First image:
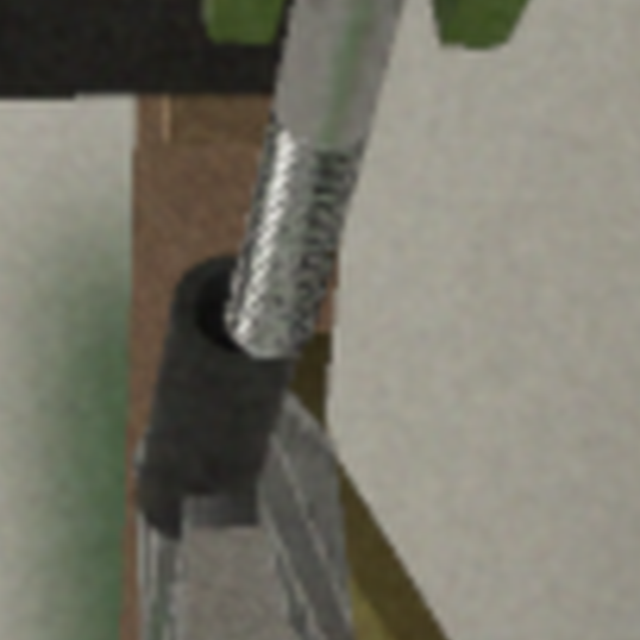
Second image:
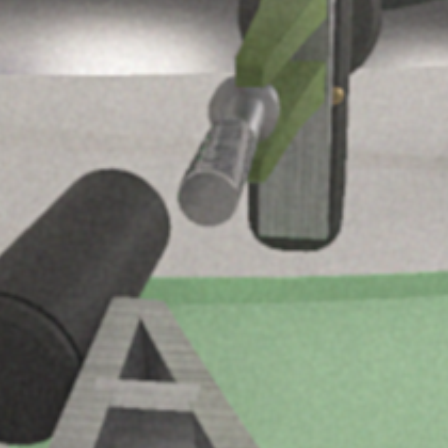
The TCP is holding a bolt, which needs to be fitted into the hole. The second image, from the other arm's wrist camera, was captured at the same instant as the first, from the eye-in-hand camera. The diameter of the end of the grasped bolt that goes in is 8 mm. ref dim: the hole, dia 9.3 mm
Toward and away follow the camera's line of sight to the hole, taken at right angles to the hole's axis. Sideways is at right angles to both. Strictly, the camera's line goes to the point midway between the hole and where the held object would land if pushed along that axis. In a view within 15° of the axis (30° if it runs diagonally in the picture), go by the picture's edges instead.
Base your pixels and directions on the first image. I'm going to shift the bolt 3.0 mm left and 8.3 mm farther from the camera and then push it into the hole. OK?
Yes. It's already straight, so go ahead.
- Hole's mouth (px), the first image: [239, 310]
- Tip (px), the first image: [270, 323]
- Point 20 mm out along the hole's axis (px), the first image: [270, 186]
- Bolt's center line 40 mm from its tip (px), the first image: [345, 16]
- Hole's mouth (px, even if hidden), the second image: [114, 222]
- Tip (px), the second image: [207, 199]
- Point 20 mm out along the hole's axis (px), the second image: [151, 174]
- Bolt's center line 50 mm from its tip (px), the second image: [242, 111]
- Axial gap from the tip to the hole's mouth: 11.9 mm
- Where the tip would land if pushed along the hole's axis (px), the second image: [191, 231]
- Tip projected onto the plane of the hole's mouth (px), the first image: [251, 391]
